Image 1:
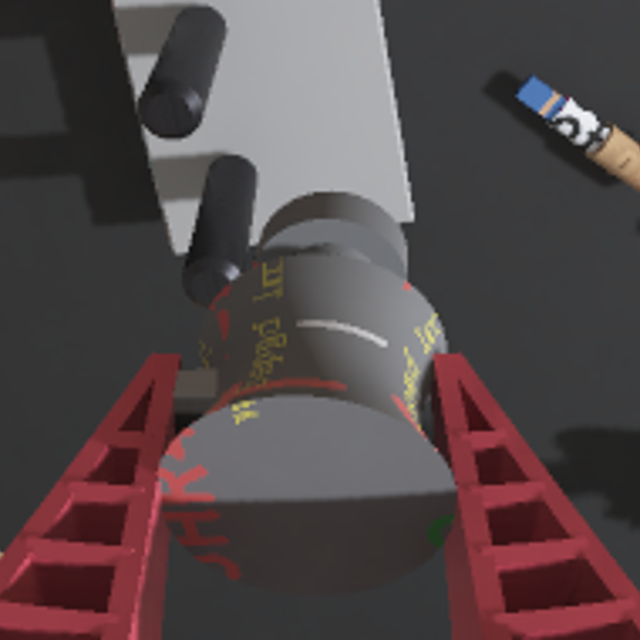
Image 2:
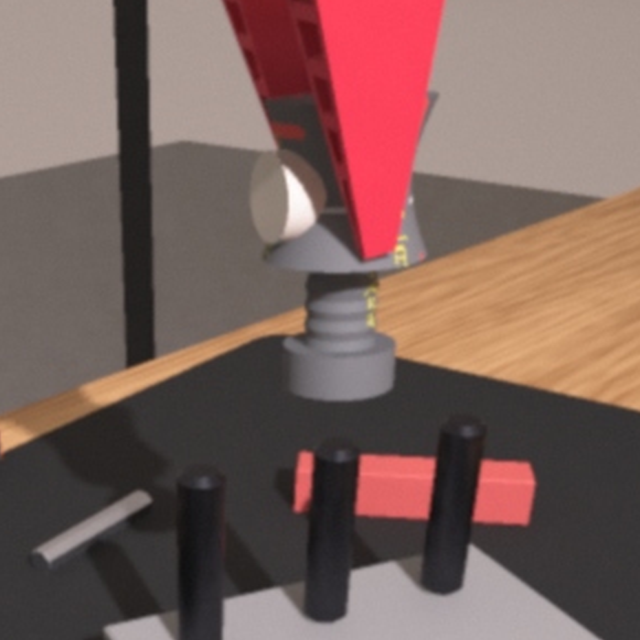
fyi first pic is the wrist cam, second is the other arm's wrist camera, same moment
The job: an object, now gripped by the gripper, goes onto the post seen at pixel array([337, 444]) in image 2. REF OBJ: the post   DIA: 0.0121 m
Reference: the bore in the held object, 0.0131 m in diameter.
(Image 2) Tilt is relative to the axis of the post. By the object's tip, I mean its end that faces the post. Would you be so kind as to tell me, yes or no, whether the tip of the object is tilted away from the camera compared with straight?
No
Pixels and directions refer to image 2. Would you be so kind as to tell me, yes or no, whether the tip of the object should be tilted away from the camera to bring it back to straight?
Yes
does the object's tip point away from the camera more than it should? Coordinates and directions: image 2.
no
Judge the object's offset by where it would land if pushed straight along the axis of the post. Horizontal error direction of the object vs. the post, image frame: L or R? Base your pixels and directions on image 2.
L
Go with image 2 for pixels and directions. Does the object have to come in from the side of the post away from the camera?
No
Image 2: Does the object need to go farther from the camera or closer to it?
Farther from the camera, by 31.7 mm.
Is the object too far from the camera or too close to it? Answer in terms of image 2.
Too close to the camera, by 31.7 mm.
